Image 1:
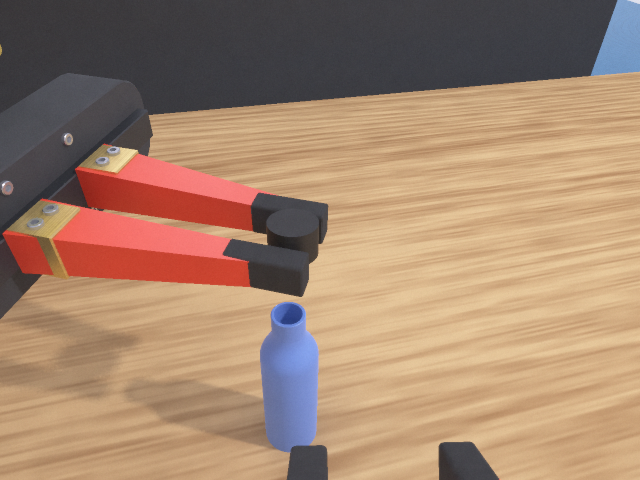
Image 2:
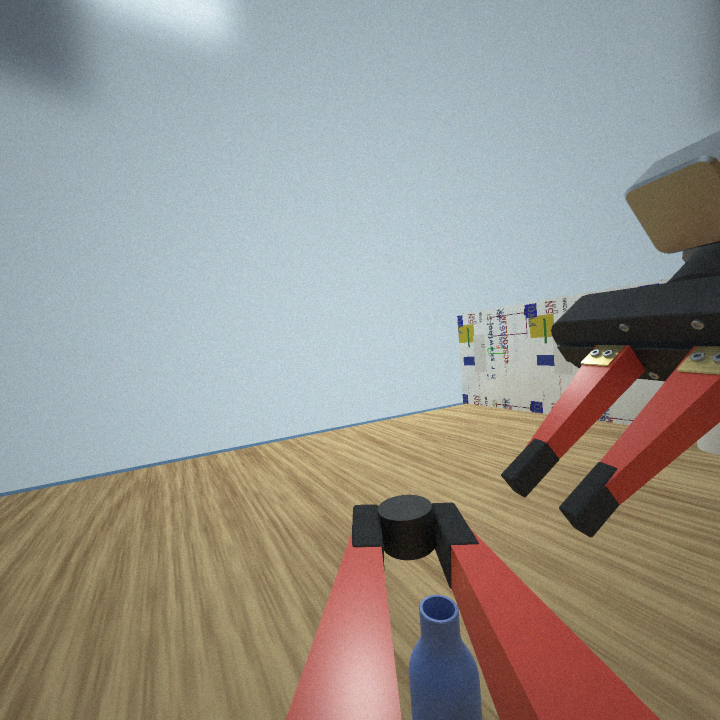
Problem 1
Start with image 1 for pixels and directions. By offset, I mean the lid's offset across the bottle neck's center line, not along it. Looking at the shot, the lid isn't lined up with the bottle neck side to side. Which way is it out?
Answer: Right
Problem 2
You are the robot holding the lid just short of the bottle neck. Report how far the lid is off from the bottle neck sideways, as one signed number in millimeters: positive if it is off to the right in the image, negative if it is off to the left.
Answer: +2.3 mm
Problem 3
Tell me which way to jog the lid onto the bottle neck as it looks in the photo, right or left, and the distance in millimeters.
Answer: Left, 2.3 millimeters
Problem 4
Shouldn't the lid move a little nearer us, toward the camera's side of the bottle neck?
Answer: Yes
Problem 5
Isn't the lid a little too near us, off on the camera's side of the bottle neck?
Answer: No
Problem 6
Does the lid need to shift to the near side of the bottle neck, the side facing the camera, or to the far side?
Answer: near
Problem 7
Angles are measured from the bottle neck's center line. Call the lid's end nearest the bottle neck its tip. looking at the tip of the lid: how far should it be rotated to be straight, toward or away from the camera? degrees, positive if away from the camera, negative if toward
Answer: +3°
